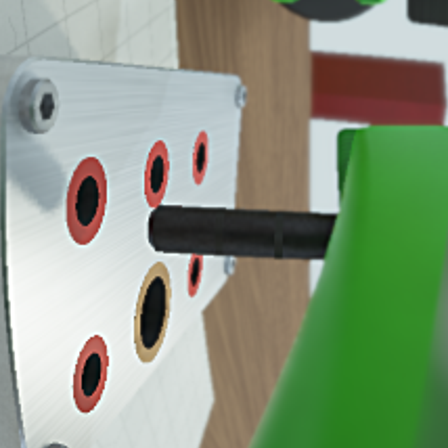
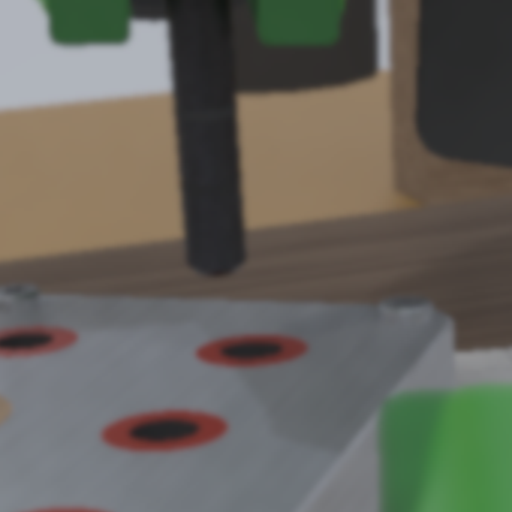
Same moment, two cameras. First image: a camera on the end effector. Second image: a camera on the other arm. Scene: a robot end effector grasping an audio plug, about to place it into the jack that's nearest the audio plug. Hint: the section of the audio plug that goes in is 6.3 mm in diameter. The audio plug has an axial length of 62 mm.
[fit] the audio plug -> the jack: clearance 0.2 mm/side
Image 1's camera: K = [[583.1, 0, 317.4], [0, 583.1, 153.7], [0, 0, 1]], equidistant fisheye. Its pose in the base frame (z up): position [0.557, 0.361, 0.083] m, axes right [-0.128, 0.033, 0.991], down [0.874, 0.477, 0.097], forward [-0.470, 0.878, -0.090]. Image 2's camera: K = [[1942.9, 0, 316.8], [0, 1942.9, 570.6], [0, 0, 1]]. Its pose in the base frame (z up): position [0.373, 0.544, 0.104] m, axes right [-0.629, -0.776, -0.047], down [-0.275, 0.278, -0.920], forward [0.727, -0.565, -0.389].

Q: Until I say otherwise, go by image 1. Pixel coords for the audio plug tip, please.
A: [151, 228]

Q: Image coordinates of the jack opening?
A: [87, 201]

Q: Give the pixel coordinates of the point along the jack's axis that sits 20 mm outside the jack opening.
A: [230, 219]

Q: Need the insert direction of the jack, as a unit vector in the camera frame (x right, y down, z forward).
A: [-0.99, -0.10, 0.09]

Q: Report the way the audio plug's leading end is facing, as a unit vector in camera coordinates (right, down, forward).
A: [-1.00, -0.04, -0.03]

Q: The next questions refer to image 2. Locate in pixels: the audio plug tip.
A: [216, 268]

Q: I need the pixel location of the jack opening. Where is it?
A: [251, 350]

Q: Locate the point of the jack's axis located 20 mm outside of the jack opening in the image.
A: [239, 159]

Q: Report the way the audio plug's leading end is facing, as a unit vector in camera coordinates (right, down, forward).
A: [0.04, 0.86, 0.51]

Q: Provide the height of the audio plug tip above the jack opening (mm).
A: 9.0 mm

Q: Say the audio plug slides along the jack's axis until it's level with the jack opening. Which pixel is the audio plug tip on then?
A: [222, 353]

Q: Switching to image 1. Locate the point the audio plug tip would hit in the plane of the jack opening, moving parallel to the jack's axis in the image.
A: [91, 219]

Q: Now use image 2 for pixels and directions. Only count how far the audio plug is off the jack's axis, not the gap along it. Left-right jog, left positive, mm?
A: -3.1 mm

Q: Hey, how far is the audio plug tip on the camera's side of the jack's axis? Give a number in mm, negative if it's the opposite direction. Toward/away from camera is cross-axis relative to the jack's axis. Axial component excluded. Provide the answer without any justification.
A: 0.3

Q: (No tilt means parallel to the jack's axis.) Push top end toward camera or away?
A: away
